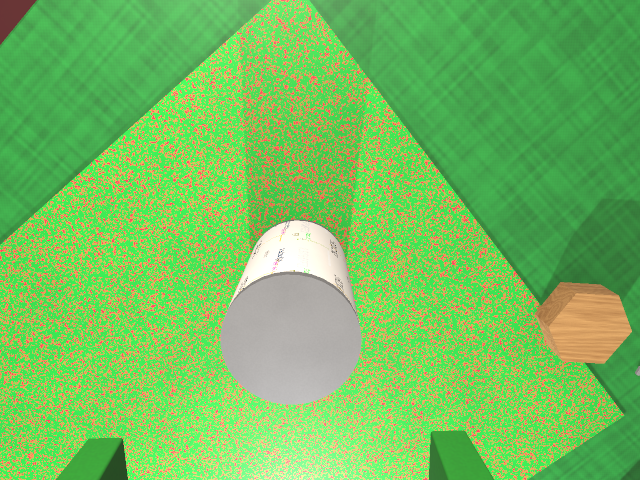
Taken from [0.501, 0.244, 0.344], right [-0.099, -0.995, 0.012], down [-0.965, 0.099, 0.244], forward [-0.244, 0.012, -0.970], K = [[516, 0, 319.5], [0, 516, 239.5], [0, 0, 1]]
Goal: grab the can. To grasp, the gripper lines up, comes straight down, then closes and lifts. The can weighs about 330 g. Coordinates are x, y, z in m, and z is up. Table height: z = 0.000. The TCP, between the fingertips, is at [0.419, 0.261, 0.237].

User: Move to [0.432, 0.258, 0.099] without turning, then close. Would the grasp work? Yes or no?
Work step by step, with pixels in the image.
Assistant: Open fingertips: [225, 257] and [373, 255]
Their height above the table: 0.099 m
Way in: clear.
The fingers overlap it by 0.023 m from their tips.
They only catch its edge, so the first finger pushes it aside.
Answer: No

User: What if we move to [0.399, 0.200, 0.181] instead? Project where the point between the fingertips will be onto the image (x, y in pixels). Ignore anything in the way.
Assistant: [467, 391]

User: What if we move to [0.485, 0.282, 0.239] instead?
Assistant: [140, 211]

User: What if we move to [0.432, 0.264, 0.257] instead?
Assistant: [251, 476]

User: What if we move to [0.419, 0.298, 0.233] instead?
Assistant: [131, 471]

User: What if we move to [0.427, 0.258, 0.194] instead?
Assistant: [293, 354]

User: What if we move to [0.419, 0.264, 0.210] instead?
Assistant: [272, 408]
